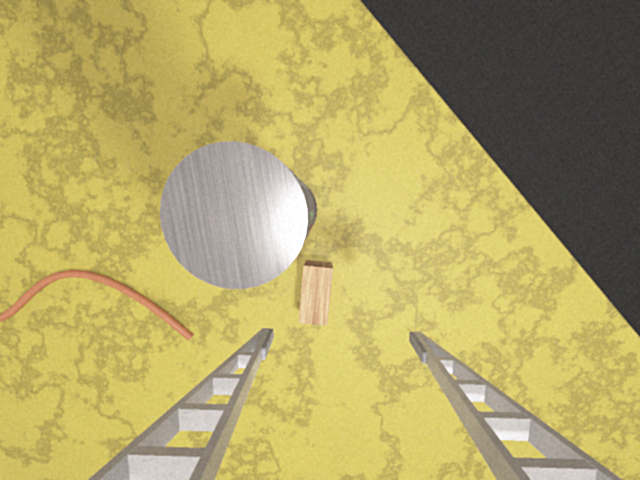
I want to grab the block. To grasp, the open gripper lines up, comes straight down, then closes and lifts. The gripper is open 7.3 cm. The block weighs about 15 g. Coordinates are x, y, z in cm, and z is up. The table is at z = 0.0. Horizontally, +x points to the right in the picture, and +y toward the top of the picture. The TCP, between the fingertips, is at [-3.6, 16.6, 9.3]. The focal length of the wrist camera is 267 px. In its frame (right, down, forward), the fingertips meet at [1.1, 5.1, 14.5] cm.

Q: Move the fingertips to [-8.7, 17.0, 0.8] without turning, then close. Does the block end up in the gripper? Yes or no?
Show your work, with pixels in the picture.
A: Open fingertips: [233, 281] and [318, 283]
Their height above the table: 0.8 cm
Way in: a finger hits the block at [319, 285].
Answer: No
